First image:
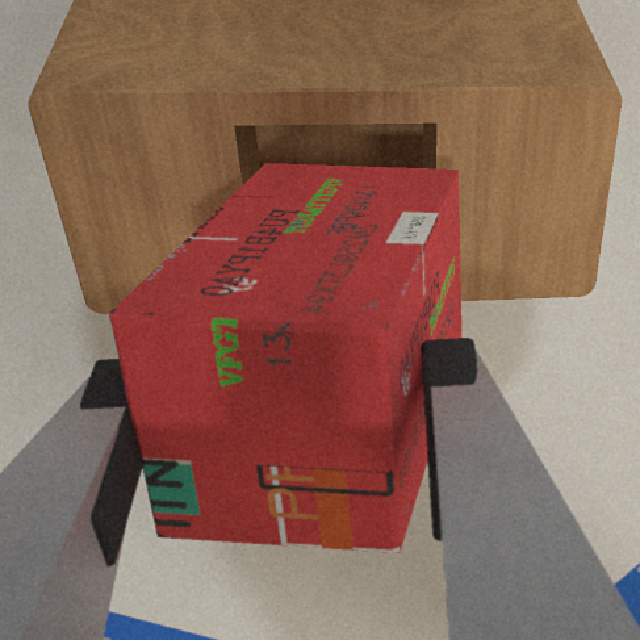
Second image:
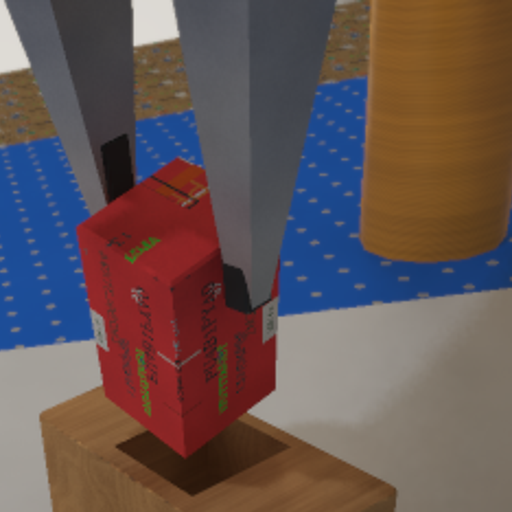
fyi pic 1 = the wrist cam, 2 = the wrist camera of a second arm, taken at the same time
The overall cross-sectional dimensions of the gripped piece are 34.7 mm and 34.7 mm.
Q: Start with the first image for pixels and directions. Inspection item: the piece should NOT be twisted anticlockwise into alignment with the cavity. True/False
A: True
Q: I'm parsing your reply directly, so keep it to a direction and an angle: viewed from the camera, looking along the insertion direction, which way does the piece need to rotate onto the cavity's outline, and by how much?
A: clockwise 3°
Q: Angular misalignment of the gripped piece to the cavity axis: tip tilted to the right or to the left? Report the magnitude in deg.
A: right, 14 degrees
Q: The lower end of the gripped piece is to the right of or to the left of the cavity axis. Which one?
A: right
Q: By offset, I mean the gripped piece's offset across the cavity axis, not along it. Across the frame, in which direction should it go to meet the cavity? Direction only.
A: left
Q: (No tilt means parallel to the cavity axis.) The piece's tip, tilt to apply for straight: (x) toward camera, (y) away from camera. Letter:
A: x
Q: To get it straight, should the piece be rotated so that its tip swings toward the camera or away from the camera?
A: Toward the camera
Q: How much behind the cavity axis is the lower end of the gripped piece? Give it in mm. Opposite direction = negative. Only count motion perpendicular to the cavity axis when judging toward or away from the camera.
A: 0.0
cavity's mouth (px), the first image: (342, 210)
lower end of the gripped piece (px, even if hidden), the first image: (368, 256)
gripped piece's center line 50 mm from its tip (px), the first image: (294, 385)
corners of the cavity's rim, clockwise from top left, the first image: (234, 125), (436, 123), (435, 283), (257, 289)
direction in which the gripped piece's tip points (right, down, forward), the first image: [0.10, -0.50, 0.86]
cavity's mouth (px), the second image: (199, 446)
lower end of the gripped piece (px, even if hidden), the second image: (188, 395)
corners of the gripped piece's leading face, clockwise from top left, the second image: (109, 398), (190, 338), (270, 392), (185, 457)
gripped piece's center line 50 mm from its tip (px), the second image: (178, 265)
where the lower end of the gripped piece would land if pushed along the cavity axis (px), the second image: (189, 440)
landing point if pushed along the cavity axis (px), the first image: (366, 210)
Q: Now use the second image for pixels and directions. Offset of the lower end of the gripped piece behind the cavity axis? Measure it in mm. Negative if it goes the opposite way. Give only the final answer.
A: 3.6
